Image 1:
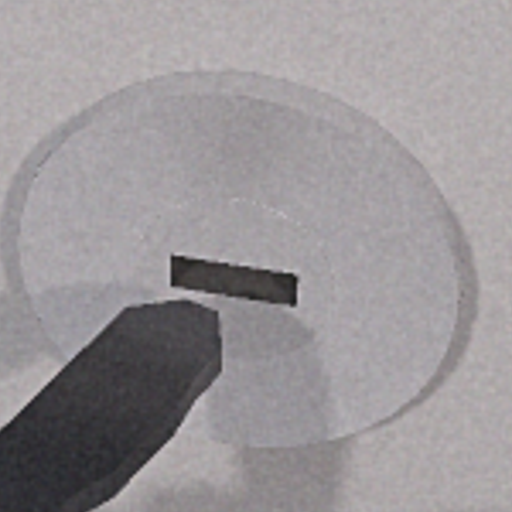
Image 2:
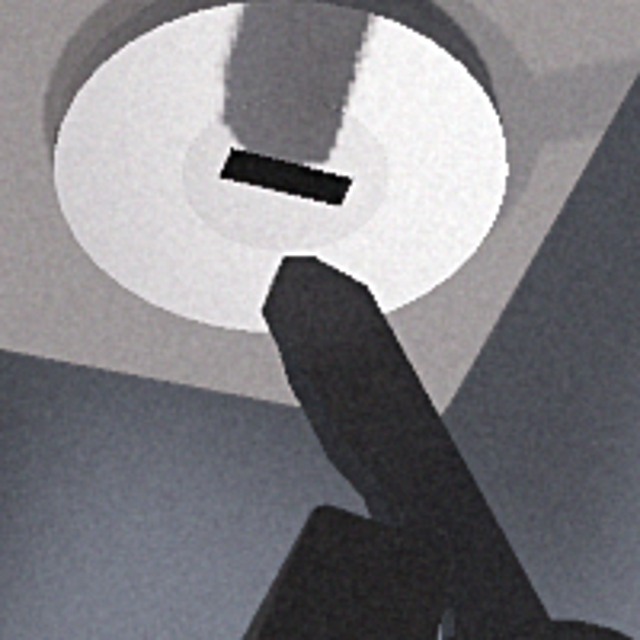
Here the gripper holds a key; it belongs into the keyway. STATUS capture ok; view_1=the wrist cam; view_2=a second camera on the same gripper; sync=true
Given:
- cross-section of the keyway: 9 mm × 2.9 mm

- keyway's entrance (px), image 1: (233, 280)
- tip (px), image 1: (202, 318)
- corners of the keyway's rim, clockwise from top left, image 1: (171, 254), (298, 274), (296, 306), (170, 286)
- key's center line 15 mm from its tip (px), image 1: (77, 445)
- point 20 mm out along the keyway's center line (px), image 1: (171, 472)
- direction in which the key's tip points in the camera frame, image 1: [0.56, -0.55, 0.62]
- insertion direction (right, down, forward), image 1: [0.25, -0.63, 0.73]
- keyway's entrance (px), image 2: (287, 177)
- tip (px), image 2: (293, 267)
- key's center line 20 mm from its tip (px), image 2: (407, 484)
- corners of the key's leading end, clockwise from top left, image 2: (282, 256), (314, 255), (303, 278), (271, 279)
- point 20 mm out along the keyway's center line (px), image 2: (300, 379)
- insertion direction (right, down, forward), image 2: [-0.22, -0.72, 0.66]
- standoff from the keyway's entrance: 7.0 mm
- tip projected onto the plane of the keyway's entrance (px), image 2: (288, 201)
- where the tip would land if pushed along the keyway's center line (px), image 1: (223, 255)
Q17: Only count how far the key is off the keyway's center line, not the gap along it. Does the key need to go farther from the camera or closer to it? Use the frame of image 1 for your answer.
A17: Farther from the camera, by 1.9 mm.
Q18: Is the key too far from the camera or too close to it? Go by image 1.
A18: Too close to the camera, by 1.9 mm.
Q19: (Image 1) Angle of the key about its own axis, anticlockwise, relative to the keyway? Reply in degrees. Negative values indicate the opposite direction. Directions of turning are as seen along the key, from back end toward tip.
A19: 0
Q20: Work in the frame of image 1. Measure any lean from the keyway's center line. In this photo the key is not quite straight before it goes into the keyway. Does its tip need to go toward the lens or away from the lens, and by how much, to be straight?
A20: Away from the lens, 5°
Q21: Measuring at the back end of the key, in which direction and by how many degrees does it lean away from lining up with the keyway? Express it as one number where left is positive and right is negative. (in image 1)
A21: +19°
